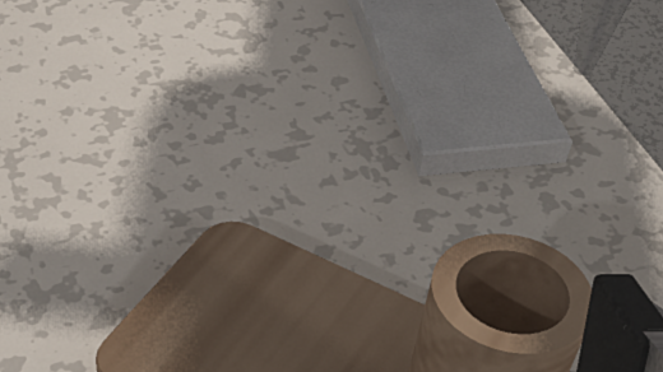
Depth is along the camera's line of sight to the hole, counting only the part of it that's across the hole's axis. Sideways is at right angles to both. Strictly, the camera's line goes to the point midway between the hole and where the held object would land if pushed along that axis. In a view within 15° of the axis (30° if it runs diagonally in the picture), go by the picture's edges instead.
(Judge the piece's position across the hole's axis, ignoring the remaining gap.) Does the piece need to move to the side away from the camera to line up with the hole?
Yes
